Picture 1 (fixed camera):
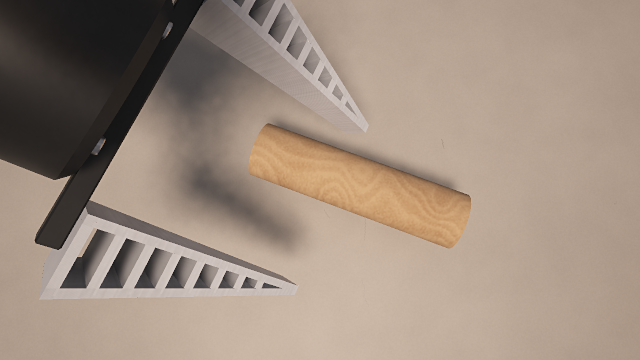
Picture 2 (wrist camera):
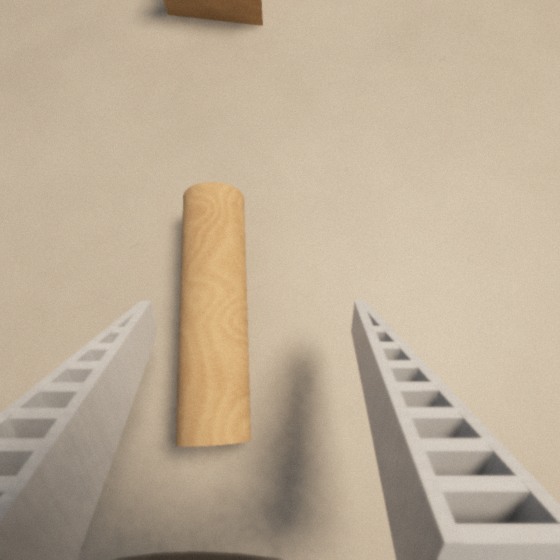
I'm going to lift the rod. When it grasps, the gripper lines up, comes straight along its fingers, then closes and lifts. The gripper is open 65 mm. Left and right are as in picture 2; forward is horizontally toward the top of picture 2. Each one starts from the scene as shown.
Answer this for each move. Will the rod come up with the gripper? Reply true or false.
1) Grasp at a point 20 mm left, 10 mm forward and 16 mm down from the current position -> true
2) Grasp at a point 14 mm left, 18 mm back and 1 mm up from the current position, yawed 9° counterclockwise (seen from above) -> false
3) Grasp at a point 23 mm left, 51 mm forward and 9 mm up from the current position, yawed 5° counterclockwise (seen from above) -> false
